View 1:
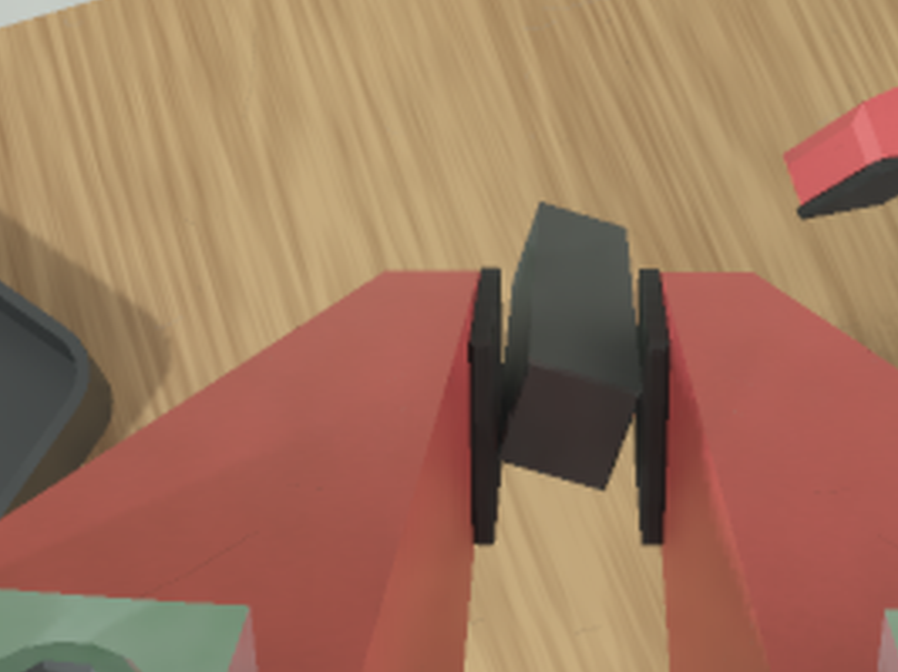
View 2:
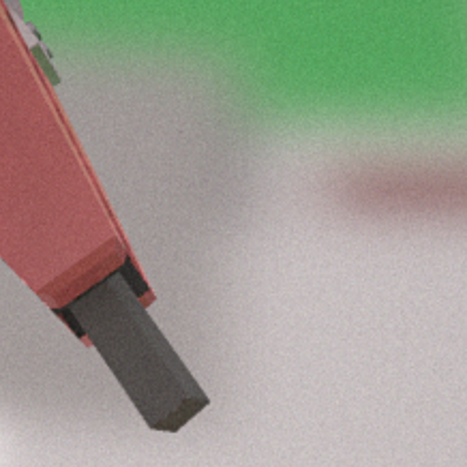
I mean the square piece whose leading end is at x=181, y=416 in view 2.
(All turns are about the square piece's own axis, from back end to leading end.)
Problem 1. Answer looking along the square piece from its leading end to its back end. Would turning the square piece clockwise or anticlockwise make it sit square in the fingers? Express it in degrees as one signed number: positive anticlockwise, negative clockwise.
-18
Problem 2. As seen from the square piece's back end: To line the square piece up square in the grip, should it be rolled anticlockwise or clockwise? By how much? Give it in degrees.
Anticlockwise, 18 degrees
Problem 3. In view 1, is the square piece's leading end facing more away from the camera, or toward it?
Away
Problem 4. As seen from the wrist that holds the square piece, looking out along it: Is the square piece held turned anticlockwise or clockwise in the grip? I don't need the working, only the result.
Clockwise
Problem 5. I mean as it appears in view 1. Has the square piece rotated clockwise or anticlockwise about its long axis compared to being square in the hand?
Clockwise
